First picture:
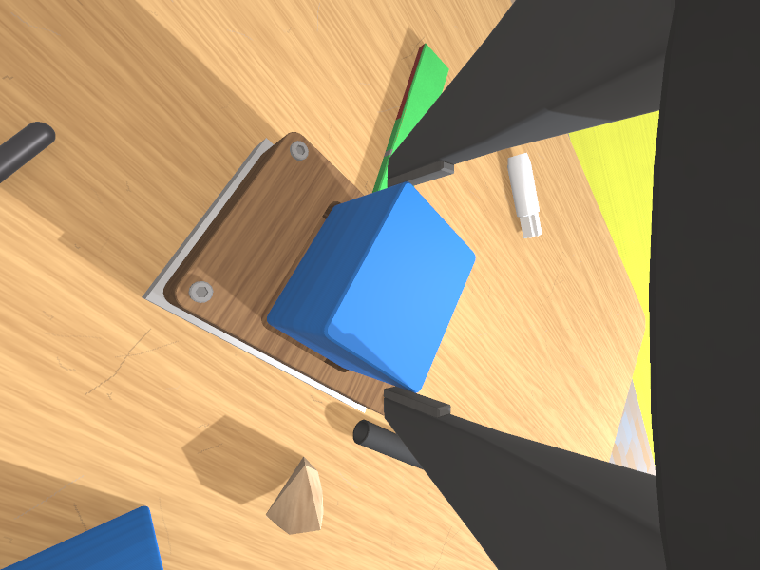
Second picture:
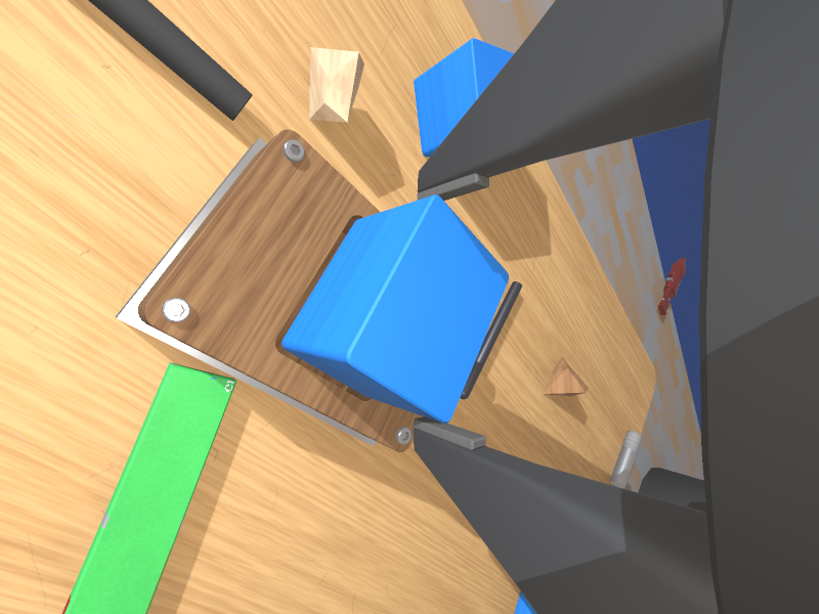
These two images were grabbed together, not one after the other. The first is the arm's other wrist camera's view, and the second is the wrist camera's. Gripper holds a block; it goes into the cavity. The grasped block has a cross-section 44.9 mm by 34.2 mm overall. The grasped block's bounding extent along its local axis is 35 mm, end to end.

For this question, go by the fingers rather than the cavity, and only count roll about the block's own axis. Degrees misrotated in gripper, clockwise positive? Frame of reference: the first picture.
+32°
